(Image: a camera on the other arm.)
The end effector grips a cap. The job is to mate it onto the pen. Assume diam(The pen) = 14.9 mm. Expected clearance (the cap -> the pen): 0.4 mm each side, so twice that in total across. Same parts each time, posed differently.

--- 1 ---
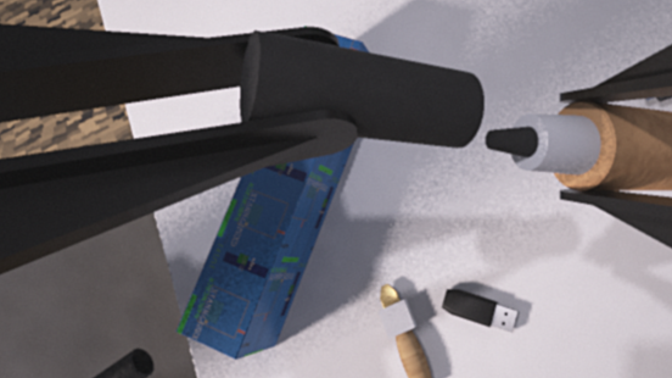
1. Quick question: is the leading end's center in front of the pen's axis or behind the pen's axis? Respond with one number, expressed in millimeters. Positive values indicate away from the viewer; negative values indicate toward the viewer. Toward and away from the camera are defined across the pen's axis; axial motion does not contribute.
11.3

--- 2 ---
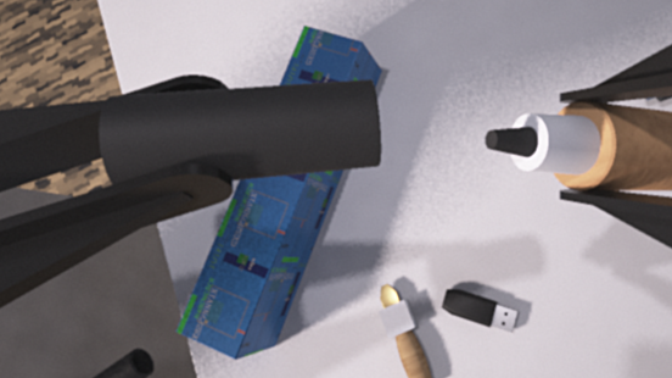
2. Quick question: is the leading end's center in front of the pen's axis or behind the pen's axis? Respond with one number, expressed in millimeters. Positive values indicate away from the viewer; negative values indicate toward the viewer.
8.2

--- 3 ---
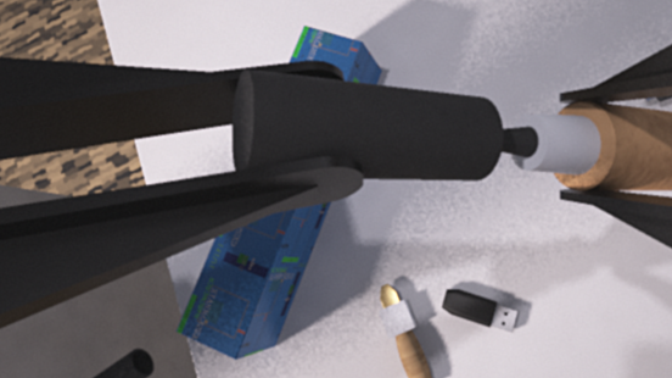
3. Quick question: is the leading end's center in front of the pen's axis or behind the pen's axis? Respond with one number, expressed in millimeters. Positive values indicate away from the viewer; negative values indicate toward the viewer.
0.0

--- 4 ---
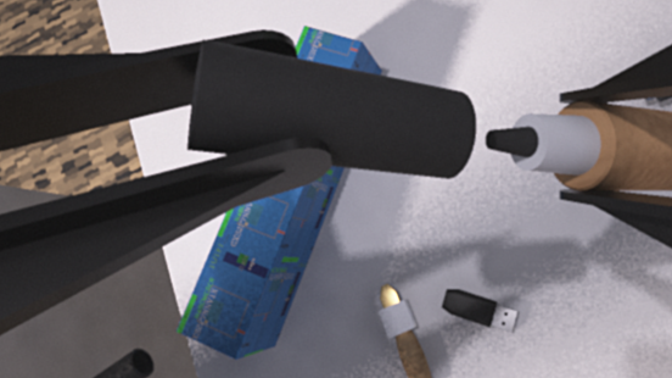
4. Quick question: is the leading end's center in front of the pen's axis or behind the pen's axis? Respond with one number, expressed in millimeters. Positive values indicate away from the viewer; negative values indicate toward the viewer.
-1.8

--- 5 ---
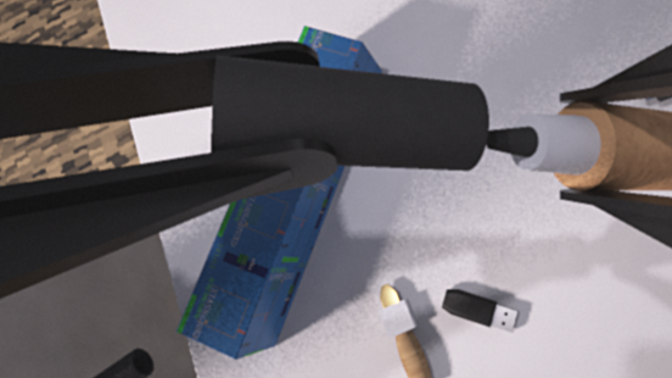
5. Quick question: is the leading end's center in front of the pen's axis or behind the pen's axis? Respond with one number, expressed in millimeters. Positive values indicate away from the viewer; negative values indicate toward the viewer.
-3.0
